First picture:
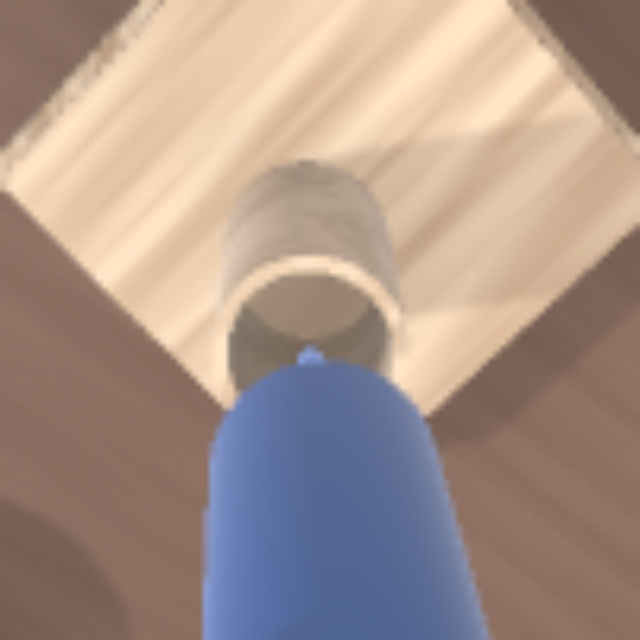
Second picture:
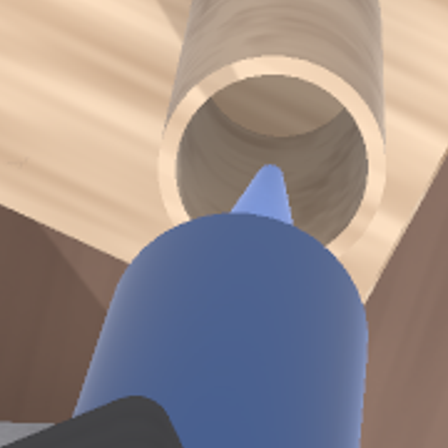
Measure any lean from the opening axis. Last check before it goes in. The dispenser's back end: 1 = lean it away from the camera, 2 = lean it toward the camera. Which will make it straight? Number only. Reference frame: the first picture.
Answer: 1

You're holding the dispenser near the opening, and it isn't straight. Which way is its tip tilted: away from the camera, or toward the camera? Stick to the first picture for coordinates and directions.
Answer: away
